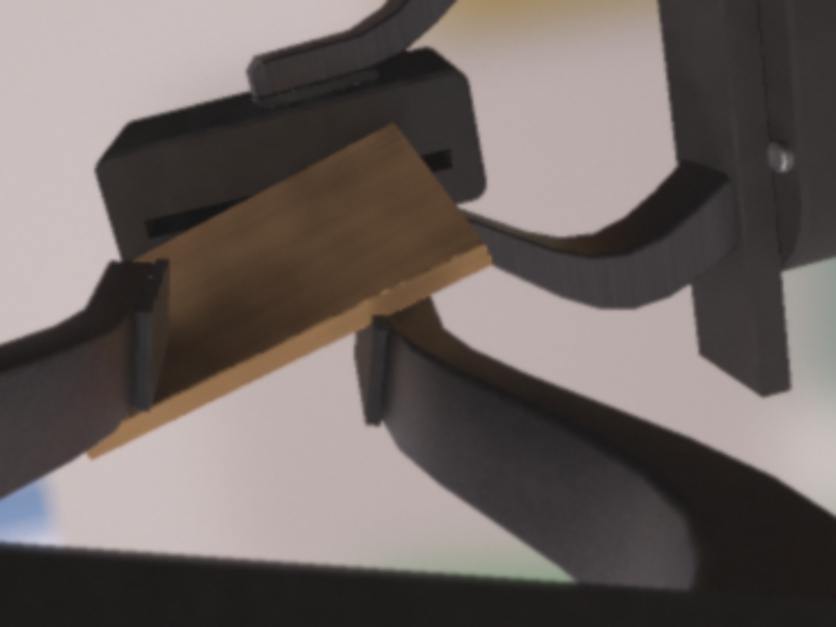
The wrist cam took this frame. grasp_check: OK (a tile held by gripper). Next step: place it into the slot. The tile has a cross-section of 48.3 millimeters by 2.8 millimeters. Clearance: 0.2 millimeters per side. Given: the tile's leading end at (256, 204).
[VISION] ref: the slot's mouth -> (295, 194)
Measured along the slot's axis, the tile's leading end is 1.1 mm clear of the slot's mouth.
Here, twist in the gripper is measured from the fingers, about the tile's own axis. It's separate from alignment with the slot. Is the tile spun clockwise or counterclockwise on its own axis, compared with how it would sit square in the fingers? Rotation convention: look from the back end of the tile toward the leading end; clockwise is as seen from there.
Counterclockwise

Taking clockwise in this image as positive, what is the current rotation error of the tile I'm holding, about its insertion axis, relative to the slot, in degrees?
-14°

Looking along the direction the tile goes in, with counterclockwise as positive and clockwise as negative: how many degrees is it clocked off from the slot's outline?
14°

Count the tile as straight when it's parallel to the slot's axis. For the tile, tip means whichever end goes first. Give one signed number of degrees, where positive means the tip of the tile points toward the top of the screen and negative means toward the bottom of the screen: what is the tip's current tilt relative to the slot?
2

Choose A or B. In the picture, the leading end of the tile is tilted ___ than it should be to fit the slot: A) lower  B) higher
B

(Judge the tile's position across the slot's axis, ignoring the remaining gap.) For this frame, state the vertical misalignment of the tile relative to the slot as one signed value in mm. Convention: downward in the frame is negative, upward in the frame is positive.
-1.4 mm

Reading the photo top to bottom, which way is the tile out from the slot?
Toward the bottom

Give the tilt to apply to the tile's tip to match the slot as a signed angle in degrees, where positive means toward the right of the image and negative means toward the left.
+4°
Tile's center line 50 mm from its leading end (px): (275, 339)
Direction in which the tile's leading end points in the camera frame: [0.02, -0.37, 0.93]
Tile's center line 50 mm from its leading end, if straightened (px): (246, 322)
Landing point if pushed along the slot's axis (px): (256, 202)
